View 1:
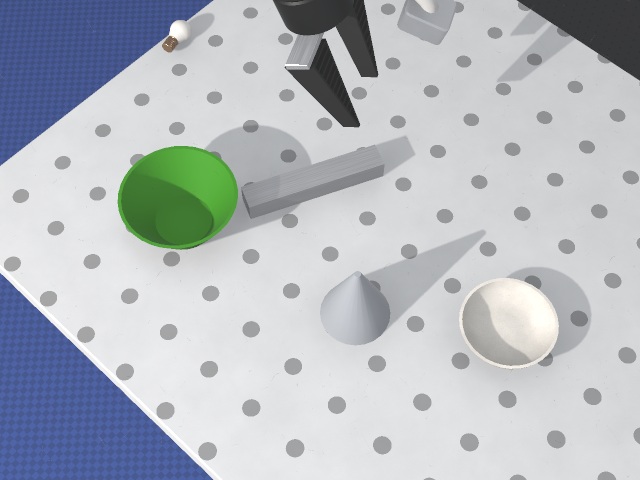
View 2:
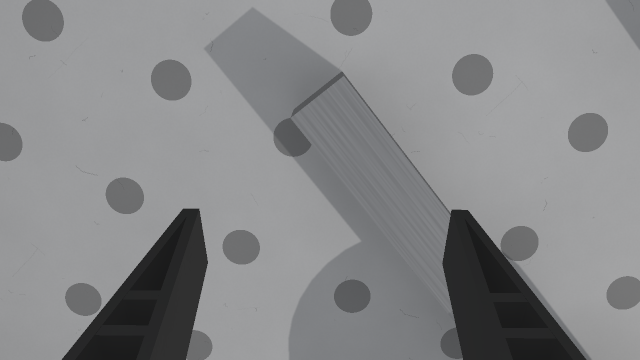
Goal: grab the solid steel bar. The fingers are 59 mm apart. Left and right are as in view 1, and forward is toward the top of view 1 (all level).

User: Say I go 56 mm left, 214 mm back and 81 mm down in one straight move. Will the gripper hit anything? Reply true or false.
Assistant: false
